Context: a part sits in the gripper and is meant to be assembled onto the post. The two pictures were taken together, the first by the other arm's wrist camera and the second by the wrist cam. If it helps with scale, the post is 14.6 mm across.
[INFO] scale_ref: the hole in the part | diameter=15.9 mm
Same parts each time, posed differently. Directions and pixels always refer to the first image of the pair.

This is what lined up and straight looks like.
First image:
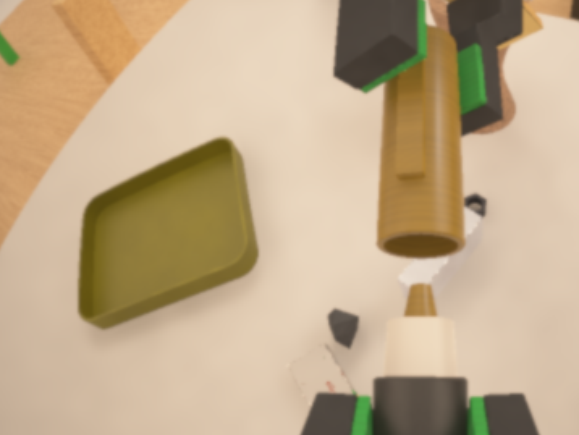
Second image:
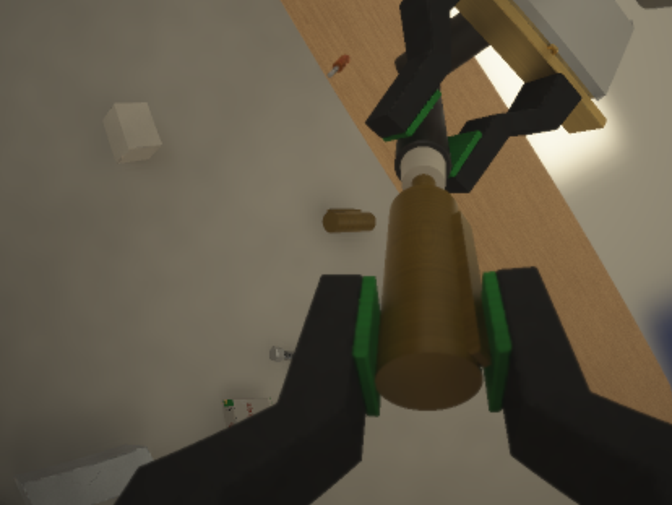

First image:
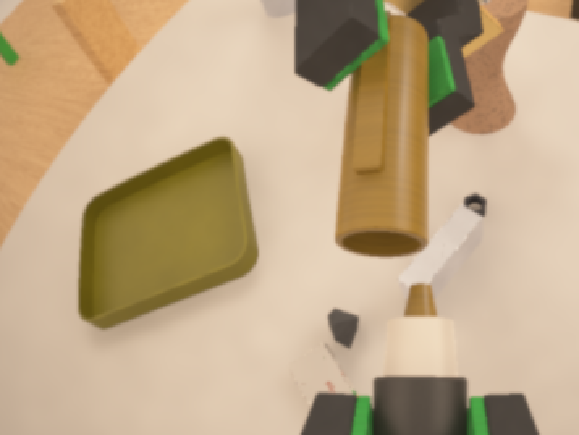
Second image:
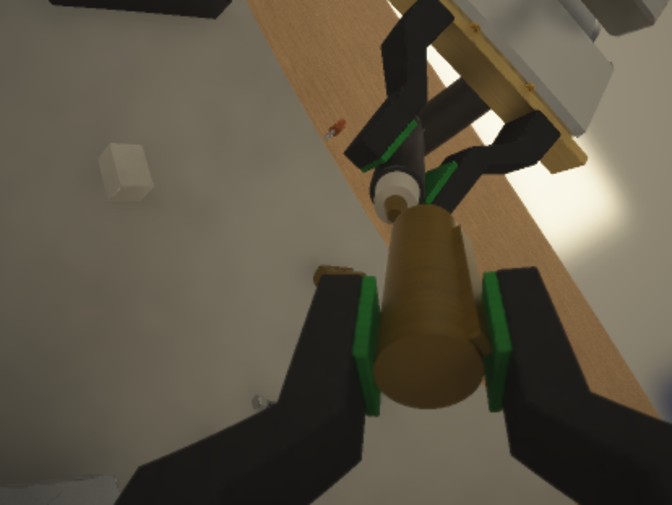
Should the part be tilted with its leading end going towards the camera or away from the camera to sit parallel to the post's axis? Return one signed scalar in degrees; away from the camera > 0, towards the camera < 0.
-0.1

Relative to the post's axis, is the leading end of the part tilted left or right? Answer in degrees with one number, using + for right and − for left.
-0.2

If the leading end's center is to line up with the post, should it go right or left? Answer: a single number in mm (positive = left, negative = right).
-8

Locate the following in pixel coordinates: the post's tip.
(420, 285)
